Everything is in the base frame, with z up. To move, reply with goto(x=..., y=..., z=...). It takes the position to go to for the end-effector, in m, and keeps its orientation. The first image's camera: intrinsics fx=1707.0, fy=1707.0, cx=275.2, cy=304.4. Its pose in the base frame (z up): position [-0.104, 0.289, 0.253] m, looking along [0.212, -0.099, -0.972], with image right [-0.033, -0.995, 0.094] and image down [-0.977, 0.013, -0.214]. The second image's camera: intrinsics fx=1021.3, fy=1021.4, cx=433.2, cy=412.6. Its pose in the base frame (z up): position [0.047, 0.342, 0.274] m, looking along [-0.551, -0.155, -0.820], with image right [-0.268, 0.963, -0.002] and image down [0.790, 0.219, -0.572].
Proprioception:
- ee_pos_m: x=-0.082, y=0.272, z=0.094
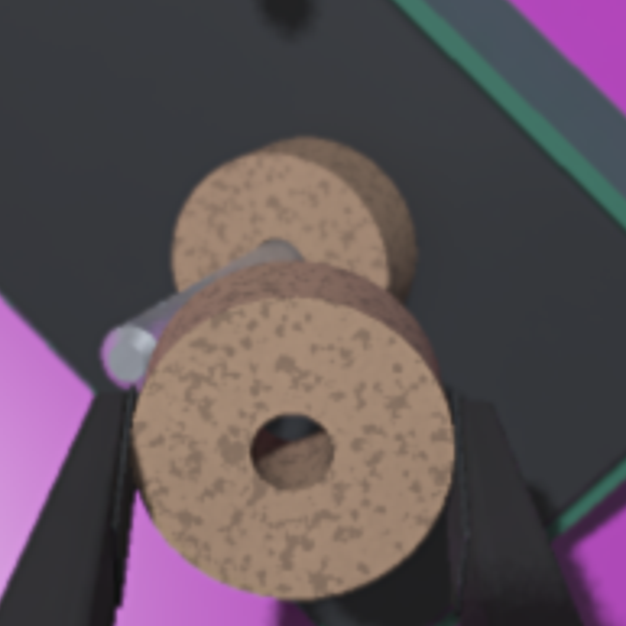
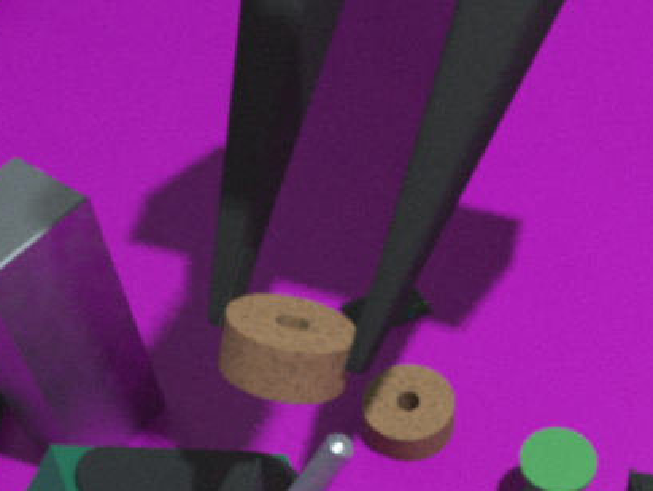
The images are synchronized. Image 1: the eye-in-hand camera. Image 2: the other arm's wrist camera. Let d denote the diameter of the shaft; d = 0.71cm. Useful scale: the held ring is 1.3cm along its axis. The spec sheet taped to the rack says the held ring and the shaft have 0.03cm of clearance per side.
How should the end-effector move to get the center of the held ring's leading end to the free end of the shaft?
goto(x=-0.075, y=0.288, z=0.082)
